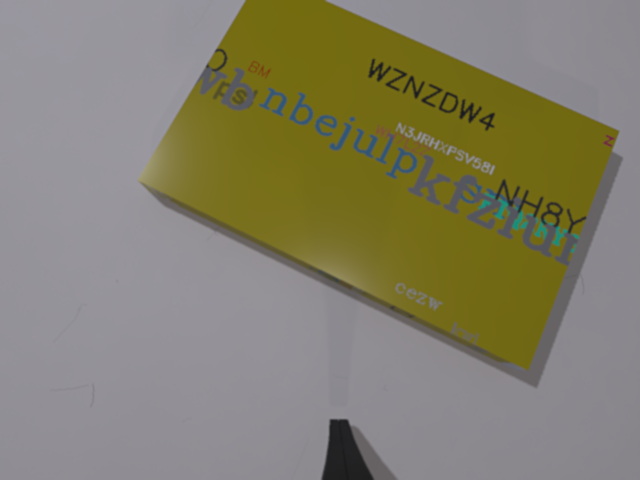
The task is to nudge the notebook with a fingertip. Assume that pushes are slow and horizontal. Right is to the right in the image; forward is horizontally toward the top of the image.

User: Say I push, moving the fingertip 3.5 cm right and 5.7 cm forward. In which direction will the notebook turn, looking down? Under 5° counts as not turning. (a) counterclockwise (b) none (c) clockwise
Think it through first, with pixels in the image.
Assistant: The push goes from (338, 424) to (439, 250).
In the image, it goes mostly up.
The center of mass is at (381, 161).
The push's line passes right of the center of mass.
Pushing up, right of the center of mass, turns it counterclockwise.
Answer: a

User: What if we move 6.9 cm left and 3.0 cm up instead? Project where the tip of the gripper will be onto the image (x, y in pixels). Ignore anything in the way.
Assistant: (75, 444)

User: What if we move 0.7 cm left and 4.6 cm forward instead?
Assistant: (317, 280)

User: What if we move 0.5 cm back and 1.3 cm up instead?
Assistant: (341, 449)
